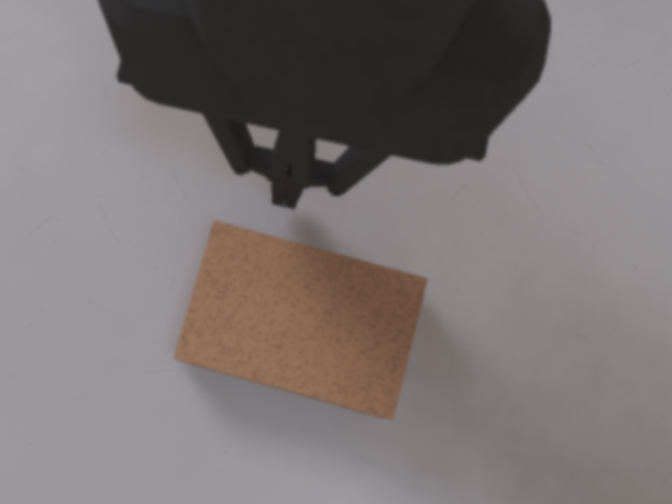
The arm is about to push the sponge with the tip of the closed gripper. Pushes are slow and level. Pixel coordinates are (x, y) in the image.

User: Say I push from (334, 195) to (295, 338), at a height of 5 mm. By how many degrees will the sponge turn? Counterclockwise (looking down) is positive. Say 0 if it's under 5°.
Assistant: 0

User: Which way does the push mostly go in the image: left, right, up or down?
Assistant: down
